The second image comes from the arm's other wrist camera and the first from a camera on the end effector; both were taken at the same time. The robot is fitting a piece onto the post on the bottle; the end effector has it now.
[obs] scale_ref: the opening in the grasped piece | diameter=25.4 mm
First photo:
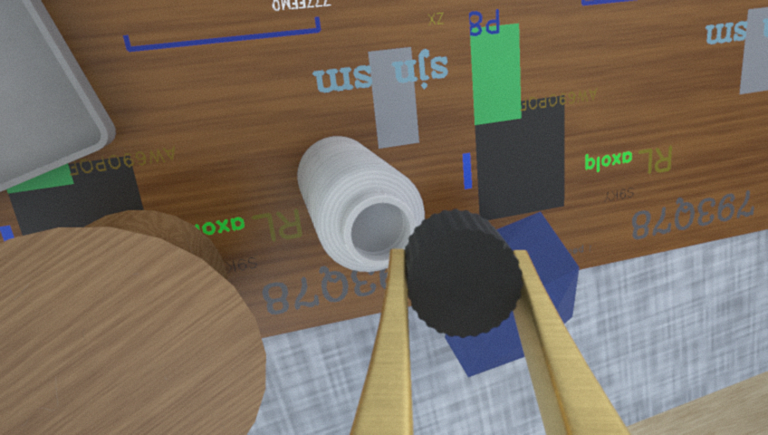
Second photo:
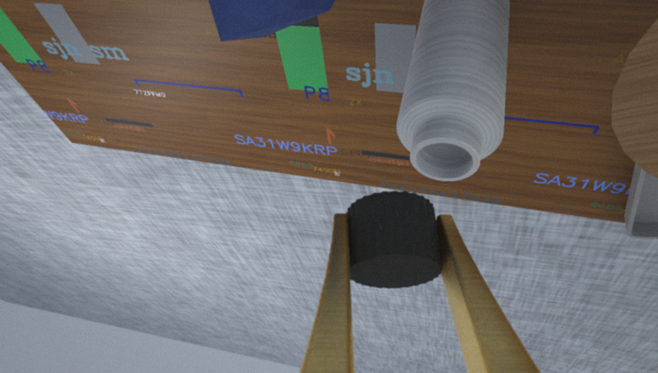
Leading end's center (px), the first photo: (453, 257)
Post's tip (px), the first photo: (381, 232)
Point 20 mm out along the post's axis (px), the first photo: (397, 253)
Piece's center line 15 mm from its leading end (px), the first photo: (461, 276)
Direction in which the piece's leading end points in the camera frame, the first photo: [0.00, -0.25, 0.97]
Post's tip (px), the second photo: (444, 161)
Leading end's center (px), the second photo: (389, 213)
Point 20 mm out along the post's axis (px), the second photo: (437, 207)
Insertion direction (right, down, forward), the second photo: [0.25, -0.81, 0.54]
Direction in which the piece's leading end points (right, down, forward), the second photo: [0.01, -0.85, 0.52]
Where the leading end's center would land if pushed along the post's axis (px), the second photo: (402, 152)
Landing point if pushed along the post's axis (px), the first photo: (425, 230)
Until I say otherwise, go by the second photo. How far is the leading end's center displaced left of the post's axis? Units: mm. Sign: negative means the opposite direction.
15.1
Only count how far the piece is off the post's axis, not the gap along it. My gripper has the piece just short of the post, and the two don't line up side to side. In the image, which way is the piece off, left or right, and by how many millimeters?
Left, 15.1 mm
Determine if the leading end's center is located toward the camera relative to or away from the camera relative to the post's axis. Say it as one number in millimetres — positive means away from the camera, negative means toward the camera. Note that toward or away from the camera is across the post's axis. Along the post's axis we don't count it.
-1.6
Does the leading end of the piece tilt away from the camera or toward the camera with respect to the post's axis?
Toward
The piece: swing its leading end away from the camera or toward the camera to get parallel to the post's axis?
Away
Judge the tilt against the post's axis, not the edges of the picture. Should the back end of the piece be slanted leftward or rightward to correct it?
It should be slanted leftward.
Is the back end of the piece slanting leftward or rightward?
It slants rightward.
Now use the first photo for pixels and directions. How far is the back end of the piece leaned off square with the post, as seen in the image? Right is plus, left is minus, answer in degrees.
-14°
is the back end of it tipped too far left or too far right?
left
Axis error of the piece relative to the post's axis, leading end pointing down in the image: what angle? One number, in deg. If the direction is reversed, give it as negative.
2
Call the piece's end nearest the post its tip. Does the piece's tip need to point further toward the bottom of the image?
No
